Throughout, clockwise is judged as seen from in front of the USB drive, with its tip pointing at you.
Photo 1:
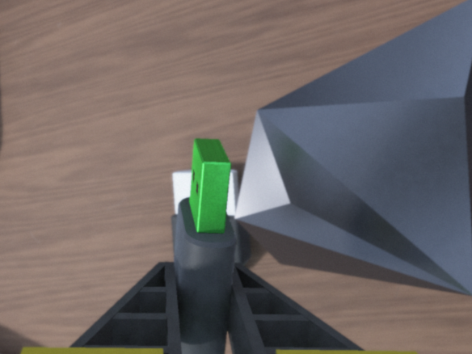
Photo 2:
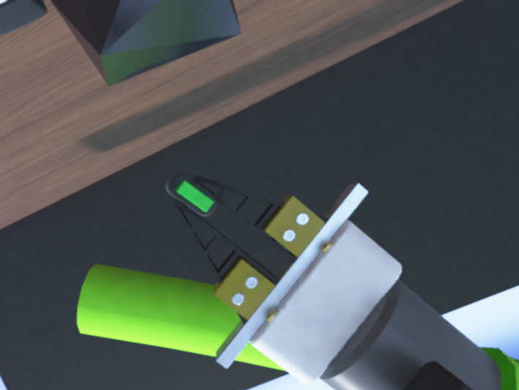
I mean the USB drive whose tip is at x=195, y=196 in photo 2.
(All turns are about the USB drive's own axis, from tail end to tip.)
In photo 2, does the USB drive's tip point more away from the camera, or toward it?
Toward

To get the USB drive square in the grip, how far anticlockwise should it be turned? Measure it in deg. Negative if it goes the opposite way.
-2.7
